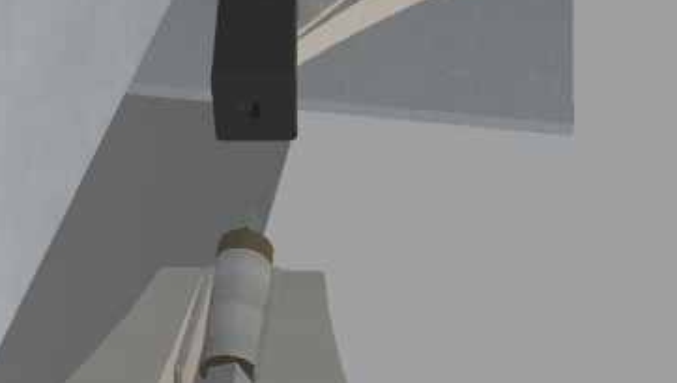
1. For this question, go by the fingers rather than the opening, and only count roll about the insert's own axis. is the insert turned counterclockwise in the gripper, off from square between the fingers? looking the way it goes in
yes
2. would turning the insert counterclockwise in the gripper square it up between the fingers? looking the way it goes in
no
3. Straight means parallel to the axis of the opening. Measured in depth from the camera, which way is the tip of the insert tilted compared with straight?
Away from the camera
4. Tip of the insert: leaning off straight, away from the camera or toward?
Away
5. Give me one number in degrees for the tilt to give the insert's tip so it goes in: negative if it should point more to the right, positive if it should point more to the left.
+3°
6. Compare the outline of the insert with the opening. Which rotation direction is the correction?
Clockwise
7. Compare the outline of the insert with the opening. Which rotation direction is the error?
Counterclockwise
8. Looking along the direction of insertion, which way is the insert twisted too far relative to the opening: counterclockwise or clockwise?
counterclockwise
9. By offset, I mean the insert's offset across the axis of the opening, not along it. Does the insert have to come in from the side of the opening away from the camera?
Yes
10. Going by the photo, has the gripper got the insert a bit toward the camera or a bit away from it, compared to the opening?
A bit away from the camera, 1.4 mm.
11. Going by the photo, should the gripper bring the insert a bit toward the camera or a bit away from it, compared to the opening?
A bit toward the camera, 1.4 mm.
